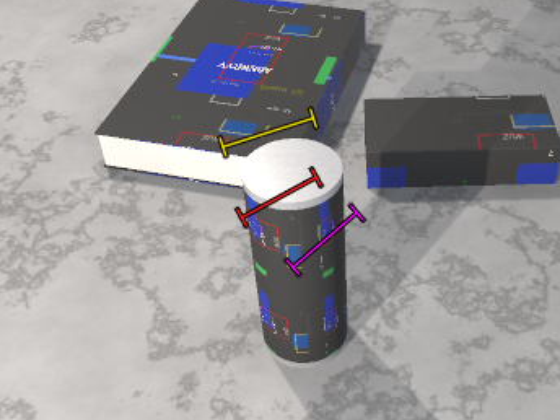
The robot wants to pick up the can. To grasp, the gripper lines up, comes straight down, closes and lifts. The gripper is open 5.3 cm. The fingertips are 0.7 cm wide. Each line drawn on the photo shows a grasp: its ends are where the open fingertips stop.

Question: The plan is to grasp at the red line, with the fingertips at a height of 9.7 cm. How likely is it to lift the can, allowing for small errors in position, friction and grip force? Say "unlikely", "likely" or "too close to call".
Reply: unlikely
